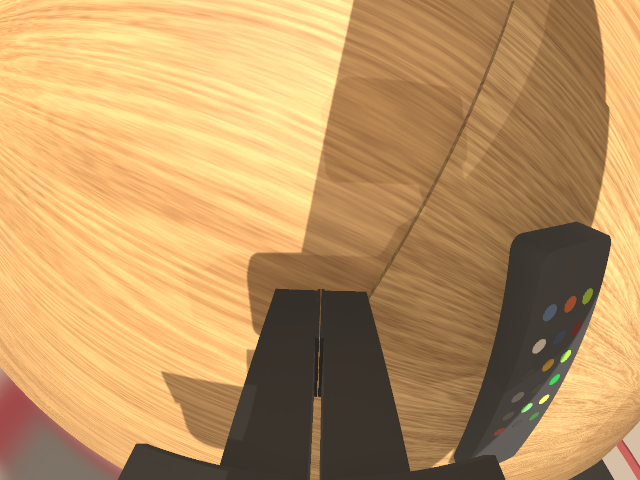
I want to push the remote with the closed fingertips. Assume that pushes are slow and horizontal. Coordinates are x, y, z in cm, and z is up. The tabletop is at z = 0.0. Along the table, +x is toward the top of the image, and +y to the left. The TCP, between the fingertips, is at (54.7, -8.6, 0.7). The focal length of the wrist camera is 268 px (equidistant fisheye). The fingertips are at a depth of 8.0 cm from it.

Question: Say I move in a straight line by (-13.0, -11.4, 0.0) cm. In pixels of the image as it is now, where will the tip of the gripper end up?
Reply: (483, 452)

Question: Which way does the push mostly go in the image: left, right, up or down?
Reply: right

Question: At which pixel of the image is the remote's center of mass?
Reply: (521, 391)

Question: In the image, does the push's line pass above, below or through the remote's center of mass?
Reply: Below it

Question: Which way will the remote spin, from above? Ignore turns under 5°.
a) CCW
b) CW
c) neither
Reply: a

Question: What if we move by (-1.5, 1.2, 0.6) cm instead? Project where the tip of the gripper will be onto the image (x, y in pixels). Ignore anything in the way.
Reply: (282, 364)
